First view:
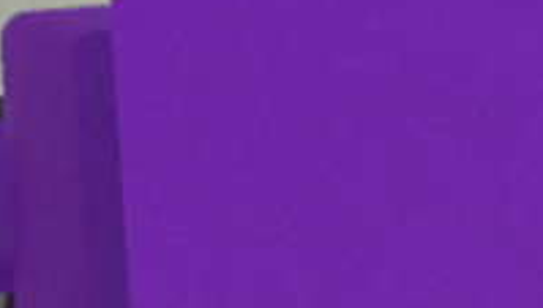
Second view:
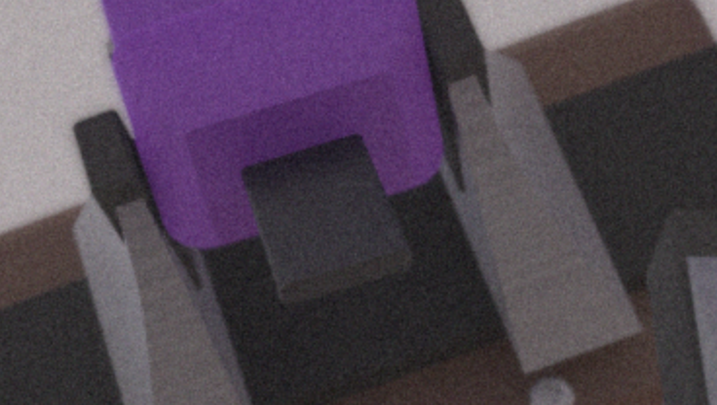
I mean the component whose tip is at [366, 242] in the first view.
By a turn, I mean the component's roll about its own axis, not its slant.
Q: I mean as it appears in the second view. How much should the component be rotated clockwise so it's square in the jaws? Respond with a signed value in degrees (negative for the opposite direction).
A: -5
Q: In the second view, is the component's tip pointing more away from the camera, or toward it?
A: Toward
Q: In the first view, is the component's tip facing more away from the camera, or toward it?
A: Away
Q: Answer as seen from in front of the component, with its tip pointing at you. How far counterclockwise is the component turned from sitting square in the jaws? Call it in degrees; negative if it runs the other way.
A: -5
